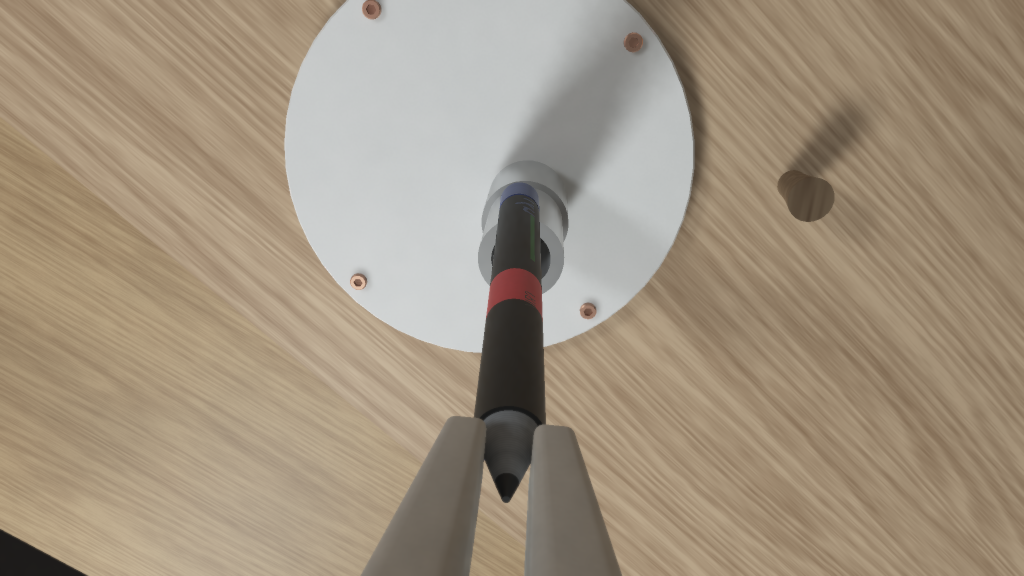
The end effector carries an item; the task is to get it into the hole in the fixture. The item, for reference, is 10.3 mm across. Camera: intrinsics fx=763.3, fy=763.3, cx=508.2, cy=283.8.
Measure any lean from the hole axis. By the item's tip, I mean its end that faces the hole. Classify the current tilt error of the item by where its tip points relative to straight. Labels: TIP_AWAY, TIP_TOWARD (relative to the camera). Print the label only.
TIP_TOWARD
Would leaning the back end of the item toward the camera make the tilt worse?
No
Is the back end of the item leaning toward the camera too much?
No
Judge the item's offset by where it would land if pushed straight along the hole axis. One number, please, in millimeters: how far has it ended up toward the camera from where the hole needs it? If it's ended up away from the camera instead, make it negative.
+20 mm
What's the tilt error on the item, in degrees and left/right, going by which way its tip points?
2° left
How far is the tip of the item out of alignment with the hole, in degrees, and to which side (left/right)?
2 degrees, left
